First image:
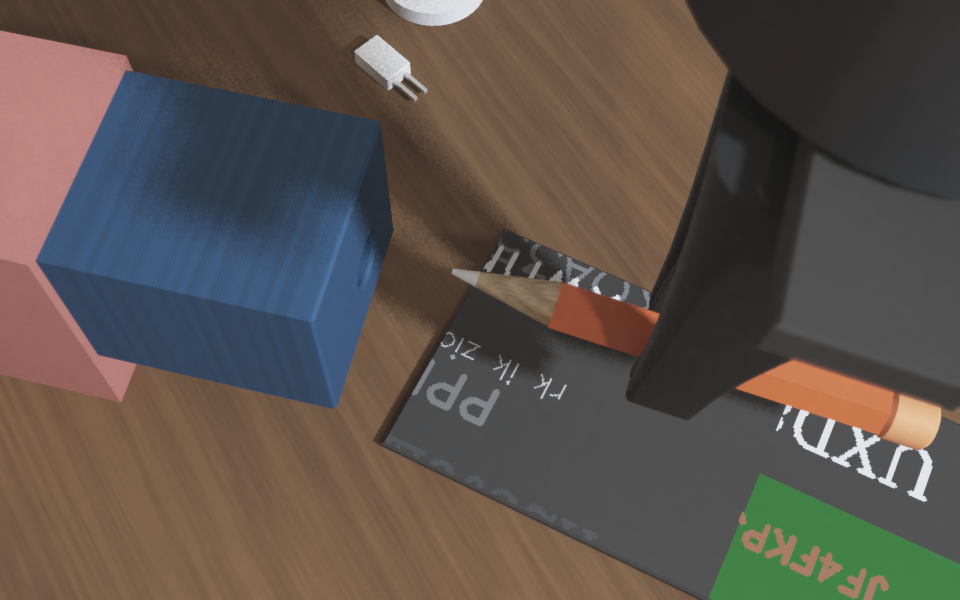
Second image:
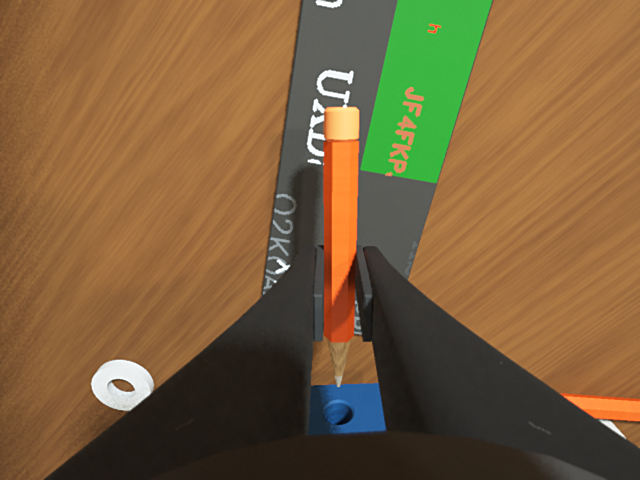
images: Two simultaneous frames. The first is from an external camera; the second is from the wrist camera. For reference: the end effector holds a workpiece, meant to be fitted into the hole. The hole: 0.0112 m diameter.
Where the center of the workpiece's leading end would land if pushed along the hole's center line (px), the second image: (340, 421)
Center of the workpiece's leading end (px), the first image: (452, 271)
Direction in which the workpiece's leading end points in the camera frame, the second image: [0.00, 0.95, 0.31]
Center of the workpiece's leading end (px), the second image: (338, 386)
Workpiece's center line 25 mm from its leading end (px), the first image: (572, 310)
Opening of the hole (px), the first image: (367, 261)
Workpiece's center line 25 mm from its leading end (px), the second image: (339, 326)
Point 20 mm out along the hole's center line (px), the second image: (336, 373)
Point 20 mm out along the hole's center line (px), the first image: (462, 282)

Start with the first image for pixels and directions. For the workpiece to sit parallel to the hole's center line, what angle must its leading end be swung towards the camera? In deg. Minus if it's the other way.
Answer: -5

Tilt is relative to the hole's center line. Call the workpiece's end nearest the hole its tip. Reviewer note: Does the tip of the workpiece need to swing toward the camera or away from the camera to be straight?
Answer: The tip needs to swing 5° away from the camera.
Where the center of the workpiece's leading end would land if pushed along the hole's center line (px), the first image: (364, 252)

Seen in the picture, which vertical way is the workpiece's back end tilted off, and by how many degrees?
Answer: Down, 6°

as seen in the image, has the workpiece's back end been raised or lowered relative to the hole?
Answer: it's been lowered.
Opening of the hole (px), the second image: (338, 412)
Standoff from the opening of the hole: 1.81 cm

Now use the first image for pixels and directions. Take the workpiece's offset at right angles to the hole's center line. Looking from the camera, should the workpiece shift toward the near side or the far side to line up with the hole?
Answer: Far side

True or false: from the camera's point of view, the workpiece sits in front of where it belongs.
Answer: True

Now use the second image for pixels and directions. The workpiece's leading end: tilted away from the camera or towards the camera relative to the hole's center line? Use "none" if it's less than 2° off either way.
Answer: Towards
